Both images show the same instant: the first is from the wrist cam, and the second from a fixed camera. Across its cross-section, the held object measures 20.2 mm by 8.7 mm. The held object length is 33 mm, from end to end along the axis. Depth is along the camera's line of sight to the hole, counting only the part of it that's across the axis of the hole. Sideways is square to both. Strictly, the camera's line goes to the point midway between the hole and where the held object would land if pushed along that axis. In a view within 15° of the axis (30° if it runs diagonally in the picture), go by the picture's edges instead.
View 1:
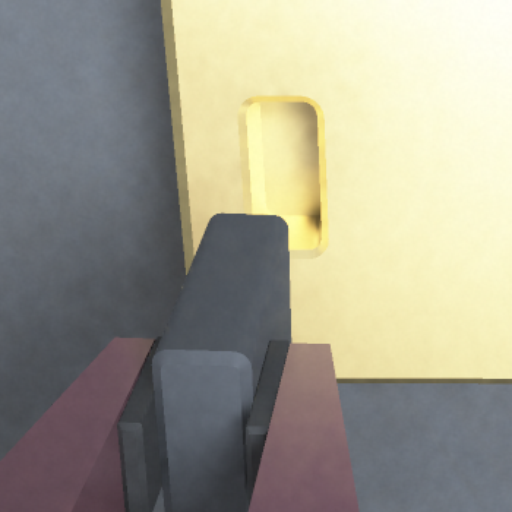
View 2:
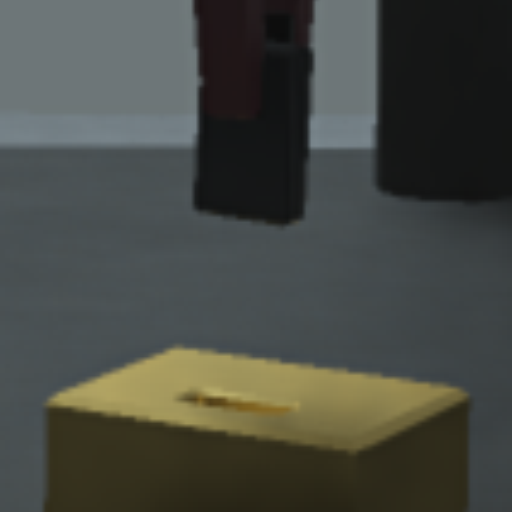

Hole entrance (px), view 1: [284, 180]
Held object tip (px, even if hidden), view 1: [252, 295]
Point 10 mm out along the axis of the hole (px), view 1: [276, 204]
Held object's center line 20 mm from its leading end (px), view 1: [226, 383]
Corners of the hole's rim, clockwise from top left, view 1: [244, 103], [316, 103], [322, 252], [254, 252]
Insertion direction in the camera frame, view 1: [0.00, -0.46, 0.89]
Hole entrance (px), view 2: [237, 401]
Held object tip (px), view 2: [248, 216]
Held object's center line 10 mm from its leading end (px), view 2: [251, 164]
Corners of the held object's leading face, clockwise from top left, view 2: [196, 211], [214, 206], [300, 221], [282, 226]
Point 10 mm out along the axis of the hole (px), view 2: [237, 349]
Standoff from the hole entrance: 35.6 mm
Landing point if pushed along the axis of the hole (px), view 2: [245, 402]
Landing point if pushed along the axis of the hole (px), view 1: [285, 191]

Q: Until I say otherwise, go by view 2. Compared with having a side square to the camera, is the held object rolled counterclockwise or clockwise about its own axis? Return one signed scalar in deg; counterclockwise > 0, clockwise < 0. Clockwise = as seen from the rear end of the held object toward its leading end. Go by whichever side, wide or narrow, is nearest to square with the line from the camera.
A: -29

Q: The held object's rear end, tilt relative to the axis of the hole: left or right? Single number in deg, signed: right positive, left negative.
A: 2

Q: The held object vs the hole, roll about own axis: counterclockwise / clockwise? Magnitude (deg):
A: 2° clockwise

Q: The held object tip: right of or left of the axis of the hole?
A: Right

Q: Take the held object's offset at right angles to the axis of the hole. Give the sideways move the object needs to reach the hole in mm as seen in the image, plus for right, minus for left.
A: -1.5 mm

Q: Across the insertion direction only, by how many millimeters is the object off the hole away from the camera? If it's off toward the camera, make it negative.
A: -0.7 mm

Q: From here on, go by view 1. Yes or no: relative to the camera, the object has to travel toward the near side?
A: Yes
